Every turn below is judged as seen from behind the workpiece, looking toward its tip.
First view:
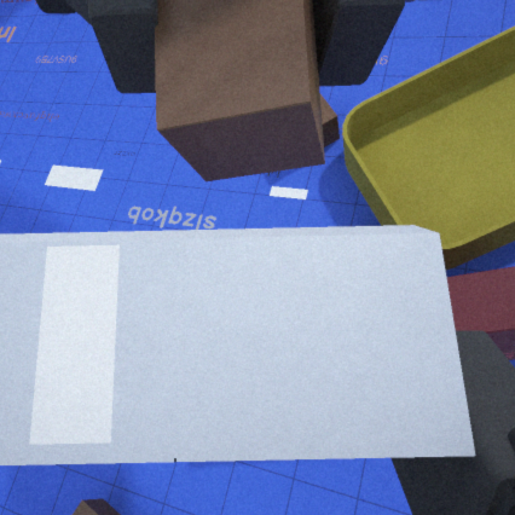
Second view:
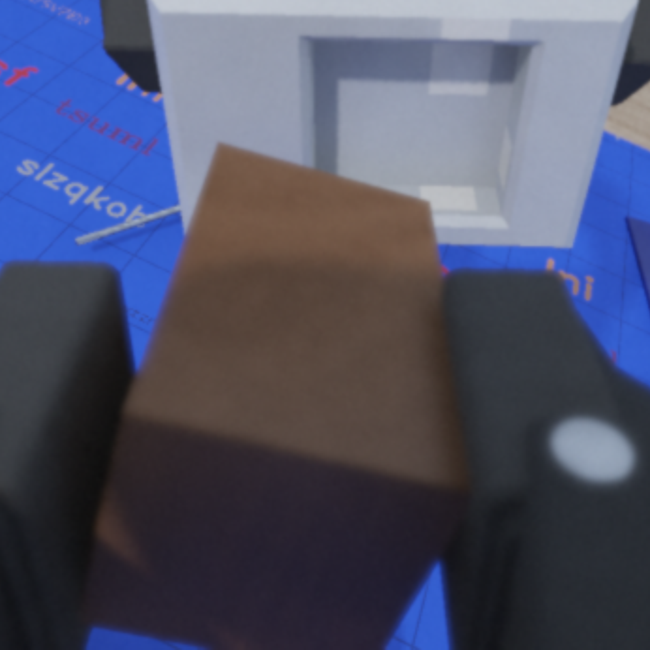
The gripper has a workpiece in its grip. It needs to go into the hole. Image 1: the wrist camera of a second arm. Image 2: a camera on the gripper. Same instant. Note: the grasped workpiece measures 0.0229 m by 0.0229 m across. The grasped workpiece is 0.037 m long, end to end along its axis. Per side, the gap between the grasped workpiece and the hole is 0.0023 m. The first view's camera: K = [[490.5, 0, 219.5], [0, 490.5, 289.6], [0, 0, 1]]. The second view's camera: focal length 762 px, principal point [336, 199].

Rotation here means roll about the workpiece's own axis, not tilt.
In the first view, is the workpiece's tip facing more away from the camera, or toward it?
toward
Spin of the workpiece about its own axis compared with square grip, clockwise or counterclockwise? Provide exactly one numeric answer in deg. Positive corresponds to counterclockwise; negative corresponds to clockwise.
-17
